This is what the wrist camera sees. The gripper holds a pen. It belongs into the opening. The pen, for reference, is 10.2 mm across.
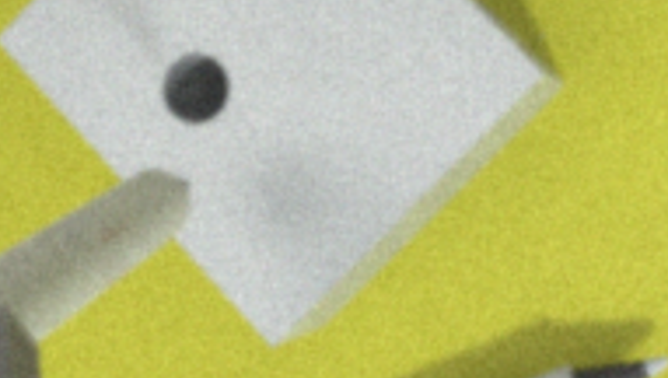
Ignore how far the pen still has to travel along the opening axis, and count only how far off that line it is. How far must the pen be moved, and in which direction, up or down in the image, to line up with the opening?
14.6 mm up
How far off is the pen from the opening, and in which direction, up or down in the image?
14.6 mm down
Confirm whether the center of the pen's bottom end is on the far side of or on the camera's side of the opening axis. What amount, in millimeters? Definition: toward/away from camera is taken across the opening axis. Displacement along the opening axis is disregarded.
5.6 mm to the camera's side
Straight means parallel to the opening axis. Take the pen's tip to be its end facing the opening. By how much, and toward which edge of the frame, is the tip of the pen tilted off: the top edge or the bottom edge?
10° toward the top edge
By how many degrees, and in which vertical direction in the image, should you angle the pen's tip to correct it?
10° down
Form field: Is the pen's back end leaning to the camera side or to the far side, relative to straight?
The back end leans 4° to the camera side.
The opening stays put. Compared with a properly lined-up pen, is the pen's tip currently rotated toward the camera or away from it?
The tip is rotated 4° away from the camera.
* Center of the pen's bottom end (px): (188, 182)
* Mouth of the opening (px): (195, 88)
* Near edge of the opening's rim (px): (229, 90)
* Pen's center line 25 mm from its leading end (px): (133, 219)
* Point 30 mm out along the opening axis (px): (123, 78)
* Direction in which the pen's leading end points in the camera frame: [0.20, -0.11, 0.97]
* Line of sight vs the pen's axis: 20 deg
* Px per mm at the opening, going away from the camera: 5.8
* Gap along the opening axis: 15.8 mm
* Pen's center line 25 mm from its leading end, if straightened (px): (122, 184)
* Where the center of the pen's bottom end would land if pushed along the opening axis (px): (222, 181)
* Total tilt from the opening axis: 11 deg
